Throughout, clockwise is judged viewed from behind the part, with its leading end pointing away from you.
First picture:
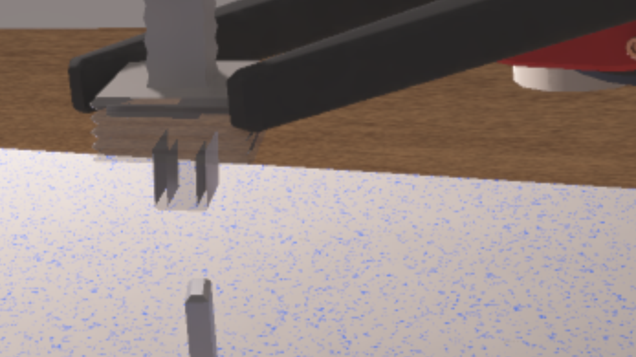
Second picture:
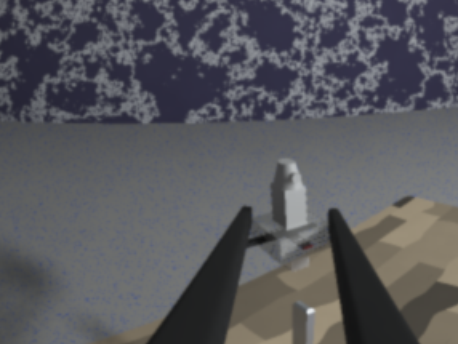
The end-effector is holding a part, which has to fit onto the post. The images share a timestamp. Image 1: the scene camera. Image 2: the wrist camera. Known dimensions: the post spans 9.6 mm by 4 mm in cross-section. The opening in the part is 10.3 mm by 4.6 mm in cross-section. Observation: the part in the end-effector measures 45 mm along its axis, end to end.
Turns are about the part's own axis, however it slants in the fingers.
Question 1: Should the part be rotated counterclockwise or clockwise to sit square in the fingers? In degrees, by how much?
clockwise, 32°
